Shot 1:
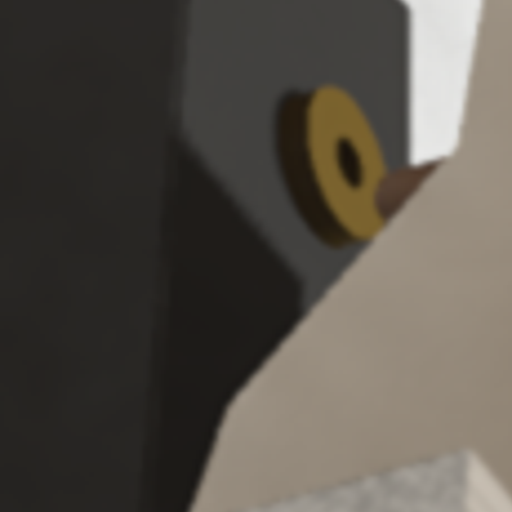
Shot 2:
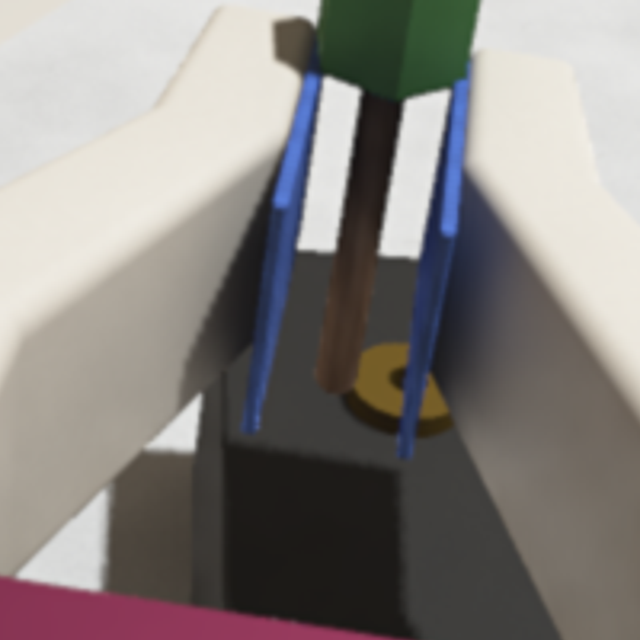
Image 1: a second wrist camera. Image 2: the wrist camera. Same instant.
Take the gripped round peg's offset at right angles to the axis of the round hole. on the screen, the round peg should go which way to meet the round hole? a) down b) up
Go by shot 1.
b
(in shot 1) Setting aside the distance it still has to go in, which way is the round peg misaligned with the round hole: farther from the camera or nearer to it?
Nearer
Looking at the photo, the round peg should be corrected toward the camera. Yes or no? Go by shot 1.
No
